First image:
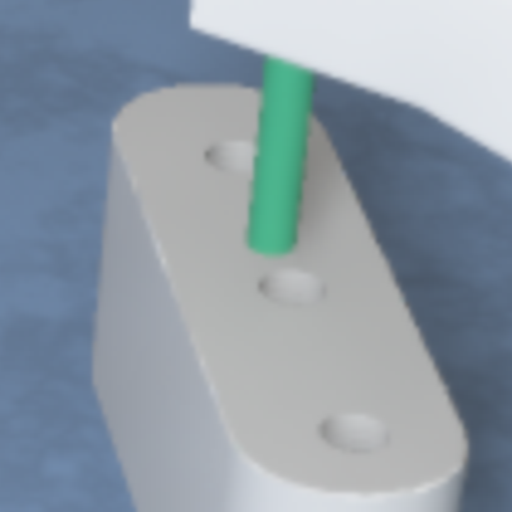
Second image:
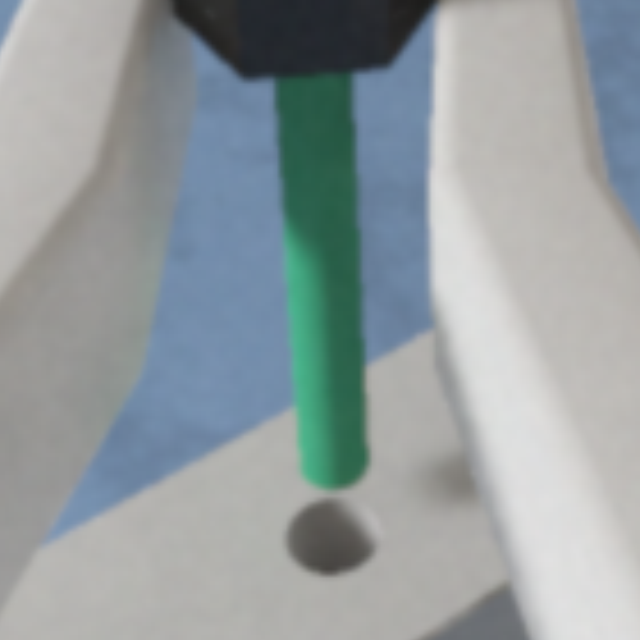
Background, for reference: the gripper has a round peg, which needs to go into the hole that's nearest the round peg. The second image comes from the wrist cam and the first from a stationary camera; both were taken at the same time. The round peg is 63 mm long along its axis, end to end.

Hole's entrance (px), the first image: (292, 288)
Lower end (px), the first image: (270, 243)
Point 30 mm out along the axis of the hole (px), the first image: (323, 26)
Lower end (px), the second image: (334, 463)
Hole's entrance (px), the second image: (333, 535)
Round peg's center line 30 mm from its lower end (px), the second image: (317, 146)
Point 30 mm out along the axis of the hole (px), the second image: (313, 228)
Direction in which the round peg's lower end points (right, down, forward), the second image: [0.00, 0.86, 0.52]
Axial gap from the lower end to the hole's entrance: 4 mm
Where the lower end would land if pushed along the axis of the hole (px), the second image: (337, 502)
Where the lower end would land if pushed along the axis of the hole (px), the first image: (266, 279)
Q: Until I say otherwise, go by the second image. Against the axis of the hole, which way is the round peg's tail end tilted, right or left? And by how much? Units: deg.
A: Right, 0.3 degrees
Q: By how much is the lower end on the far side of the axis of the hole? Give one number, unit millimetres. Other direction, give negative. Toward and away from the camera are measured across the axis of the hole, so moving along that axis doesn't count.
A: +3
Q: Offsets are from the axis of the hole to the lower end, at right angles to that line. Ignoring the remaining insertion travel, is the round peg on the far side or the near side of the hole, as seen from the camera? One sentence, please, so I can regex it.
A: It is on the far side.
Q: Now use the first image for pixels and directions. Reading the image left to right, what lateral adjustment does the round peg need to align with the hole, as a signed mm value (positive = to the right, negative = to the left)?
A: +3 mm
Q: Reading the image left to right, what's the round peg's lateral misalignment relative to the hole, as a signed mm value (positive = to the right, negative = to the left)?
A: -3 mm
